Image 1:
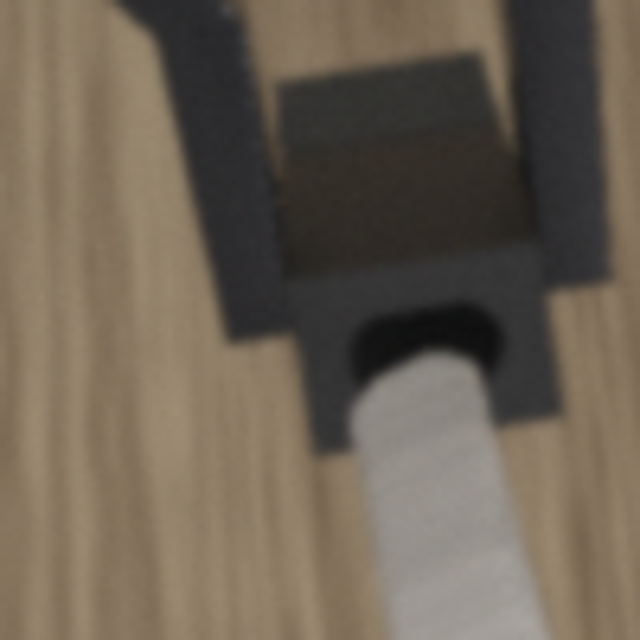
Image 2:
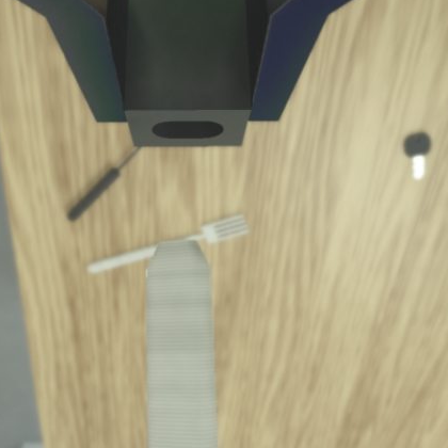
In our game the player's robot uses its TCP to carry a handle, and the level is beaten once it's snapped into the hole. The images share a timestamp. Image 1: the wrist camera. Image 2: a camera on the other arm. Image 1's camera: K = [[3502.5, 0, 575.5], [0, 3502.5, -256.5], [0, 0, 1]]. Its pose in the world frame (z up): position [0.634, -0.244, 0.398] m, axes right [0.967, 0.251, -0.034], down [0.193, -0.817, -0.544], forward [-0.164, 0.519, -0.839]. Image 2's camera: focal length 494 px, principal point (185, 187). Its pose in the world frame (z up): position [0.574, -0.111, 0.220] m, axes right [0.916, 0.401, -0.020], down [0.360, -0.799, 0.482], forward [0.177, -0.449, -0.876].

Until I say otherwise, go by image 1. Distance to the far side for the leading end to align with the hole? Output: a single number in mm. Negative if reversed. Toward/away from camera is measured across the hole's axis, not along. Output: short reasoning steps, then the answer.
Image 1: leading end at (410, 380), hole at (426, 350)
Image 2: leading end at (177, 241), hole at (187, 130)
Let g be the gap along the axis, d the offset away from image 1's camera, and s the offset to the right in image 1
s ≈ -1.6 mm
In image 1 it looks 2.0 mm out along the axis: 0.32 g + 0.95 d + 0.01 s = 2.0
In image 2 it looks 16.7 mm out along the axis: 0.9 g + 0.43 d - 0.01 s = 16.7
Solving: g = 20.9 mm, d = -4.9 mm
So: 4.9

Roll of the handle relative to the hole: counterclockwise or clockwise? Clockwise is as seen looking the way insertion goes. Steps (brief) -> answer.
Across its leading end, its midline runs from (374, 398) to (446, 363)
Matched to the hole, that would run from (371, 387) to (450, 373)
So it's rolled about 18° counterclockwise
So: counterclockwise

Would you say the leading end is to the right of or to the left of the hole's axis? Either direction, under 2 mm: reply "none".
none

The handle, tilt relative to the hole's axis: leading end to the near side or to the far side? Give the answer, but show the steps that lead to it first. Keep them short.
Leading end at (410, 380)
30 mm back along its center line: (450, 559)
If it were straight, that would be at (435, 534)
The difference has a component of 28.2 px to the far side
At about 14.64 px/mm, that's 28.2 / 14.64 = 1.9 mm
Its rear end leans asin(1.9 / 30) = 4° that way, so its leading end points to the near side
So: near side

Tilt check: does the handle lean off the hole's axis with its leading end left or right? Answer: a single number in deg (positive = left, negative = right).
1

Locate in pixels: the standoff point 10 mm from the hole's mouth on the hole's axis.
(433, 392)

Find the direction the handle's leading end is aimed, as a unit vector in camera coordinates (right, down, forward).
[-0.13, -0.21, 0.97]

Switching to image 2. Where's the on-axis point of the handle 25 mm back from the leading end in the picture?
(181, 421)

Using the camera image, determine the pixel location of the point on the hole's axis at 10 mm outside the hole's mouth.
(188, 184)

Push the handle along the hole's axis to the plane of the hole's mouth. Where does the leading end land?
(177, 117)

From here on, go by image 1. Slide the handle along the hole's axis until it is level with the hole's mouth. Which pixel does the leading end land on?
(396, 293)

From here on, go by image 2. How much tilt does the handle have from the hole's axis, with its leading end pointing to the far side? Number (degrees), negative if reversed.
-4
